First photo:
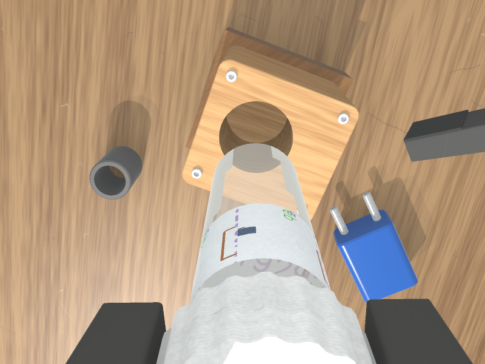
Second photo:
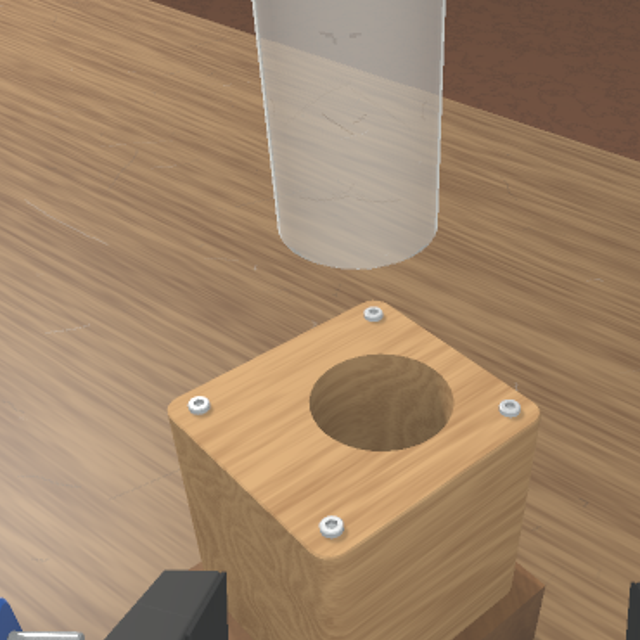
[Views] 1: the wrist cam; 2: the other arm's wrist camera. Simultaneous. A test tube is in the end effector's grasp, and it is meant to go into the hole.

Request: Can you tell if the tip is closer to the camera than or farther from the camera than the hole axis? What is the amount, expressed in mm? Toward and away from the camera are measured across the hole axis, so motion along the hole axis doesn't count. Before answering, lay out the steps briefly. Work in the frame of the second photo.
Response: The second photo: tip at x=358, y=227, hole at x=381, y=399
The first photo: tip at x=255, y=183, hole at x=255, y=138
Let g be the gap along the axis, d the offset away from the second photo's camera, and s the offset to the right in the second photo
s ≈ -3.9 mm
In the second photo it looks 28.4 mm out along the axis: 0.74 g + 0.67 d + 0.01 s = 28.4
In the first photo it looks 0.2 mm across the axis (right is positive): -0.86 d - 0.51 s = 0.2
Solving: g = 36.5 mm, d = 2.1 mm
=> farther, 2.1 mm
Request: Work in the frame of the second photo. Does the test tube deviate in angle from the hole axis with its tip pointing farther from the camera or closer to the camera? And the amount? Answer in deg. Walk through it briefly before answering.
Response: Tip at x=358, y=227
30 mm back along its center line: x=351, y=44
If it were straight, that would be at x=354, y=42
The difference has a component of 2.0 px closer to the camera
At about 2.66 px/mm, that's 2.0 / 2.66 = 0.8 mm
Its tail end leans asin(0.8 / 30) = 2° that way, so its tip points farther from the camera
=> farther, 2°
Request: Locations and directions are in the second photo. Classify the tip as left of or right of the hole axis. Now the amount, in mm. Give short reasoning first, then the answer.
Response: Tip at x=358, y=227, hole at x=381, y=399
Gap along the axis ≈ 36.6 mm
Pushed straight in, it lands at x=361, y=393
Its miss has a component of 20.0 px left
Scale that way ≈ 5.19 px/mm
Offset = 20.0 / 5.19 = 3.9 mm
=> left, 3.9 mm
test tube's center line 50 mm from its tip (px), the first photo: x=259, y=265
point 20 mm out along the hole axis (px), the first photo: x=255, y=153
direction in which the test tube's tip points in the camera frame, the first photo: [0.01, -0.35, 0.94]
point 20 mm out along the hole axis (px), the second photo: x=381, y=316
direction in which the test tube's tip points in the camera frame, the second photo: [-0.01, 0.71, 0.70]
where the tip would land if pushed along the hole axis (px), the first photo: x=256, y=149
